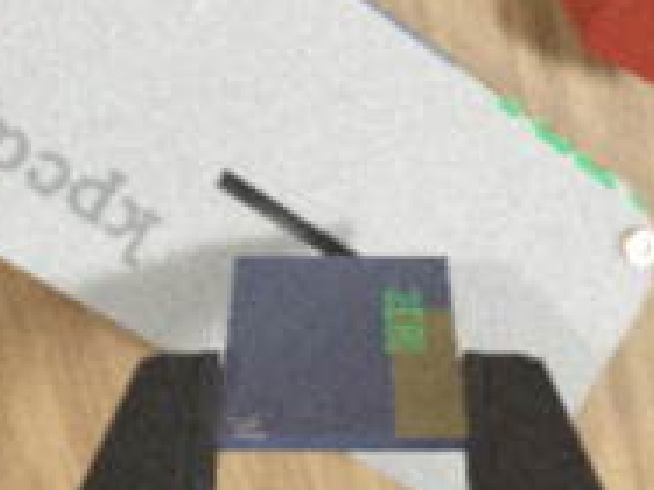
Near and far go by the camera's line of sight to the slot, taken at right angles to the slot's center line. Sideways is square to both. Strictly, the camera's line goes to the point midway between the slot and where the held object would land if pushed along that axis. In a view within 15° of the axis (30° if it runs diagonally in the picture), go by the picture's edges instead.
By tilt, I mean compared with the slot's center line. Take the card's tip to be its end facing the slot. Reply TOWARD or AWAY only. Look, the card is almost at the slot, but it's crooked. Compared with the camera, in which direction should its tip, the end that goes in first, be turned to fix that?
TOWARD
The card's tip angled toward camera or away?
away
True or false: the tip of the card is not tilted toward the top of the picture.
False
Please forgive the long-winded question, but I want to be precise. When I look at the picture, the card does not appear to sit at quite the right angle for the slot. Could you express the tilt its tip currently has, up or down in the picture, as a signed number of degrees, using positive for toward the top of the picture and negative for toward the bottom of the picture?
+27.4°
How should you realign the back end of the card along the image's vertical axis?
Tilt it up
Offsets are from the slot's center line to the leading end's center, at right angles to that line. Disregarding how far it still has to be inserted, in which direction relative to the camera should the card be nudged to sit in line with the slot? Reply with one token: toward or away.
toward
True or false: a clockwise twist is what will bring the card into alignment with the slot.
True
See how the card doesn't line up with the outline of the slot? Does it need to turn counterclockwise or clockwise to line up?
clockwise
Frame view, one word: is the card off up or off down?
down
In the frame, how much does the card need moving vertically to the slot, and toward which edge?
1.0 mm, toward the top edge
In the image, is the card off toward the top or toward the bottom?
Bottom
